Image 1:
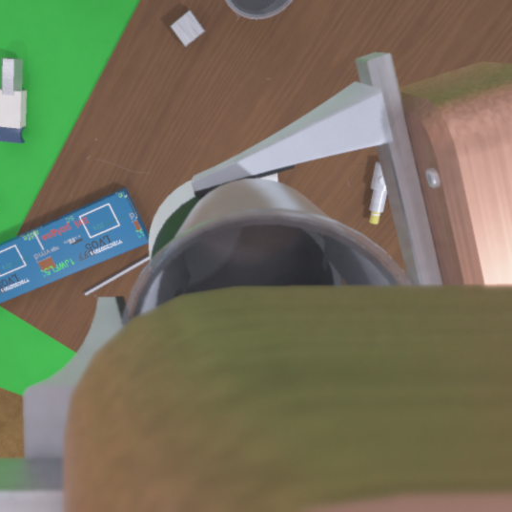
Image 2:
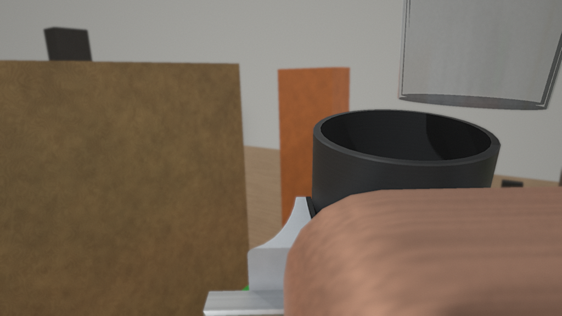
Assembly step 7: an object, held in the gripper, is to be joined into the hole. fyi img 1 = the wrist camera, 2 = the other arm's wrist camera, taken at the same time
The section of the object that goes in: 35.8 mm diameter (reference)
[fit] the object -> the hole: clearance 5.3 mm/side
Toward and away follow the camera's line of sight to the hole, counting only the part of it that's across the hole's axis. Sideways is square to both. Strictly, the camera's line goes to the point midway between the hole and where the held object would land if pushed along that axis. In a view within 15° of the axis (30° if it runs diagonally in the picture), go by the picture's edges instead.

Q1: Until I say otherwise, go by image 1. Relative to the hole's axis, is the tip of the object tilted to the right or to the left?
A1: Right

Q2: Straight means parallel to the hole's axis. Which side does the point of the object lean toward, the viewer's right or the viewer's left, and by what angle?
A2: The viewer's right, 7.0°

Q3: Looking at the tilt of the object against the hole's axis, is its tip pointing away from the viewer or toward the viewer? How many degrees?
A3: Away, 4.6 degrees

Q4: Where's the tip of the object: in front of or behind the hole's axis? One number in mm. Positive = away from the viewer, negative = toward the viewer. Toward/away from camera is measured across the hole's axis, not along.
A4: -14

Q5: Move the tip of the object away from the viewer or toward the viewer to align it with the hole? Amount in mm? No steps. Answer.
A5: Away, 14 mm
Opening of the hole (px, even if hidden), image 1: [245, 295]
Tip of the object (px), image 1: [251, 248]
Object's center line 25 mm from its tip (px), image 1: [256, 280]
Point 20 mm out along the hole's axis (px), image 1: [260, 325]
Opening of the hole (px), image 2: [400, 130]
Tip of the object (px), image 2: [466, 102]
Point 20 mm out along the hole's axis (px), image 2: [408, 59]
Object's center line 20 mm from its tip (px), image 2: [479, 23]
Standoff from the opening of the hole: 9 mm
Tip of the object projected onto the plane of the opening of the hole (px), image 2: [460, 133]
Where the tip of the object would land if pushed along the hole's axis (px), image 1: [245, 238]

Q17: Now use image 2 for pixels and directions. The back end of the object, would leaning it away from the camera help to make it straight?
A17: No

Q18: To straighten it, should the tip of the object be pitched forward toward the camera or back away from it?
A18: The tip should be pitched back away from the camera.
